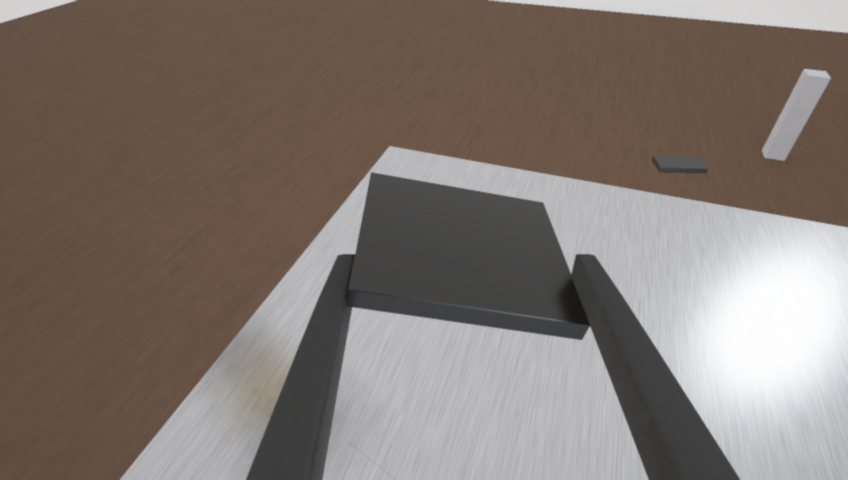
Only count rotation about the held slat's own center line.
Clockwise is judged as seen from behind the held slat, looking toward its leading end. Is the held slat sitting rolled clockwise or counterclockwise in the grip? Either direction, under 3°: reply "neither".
clockwise
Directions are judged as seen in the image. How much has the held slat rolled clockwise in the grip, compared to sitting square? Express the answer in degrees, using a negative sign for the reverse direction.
+11
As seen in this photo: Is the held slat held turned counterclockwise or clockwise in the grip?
clockwise
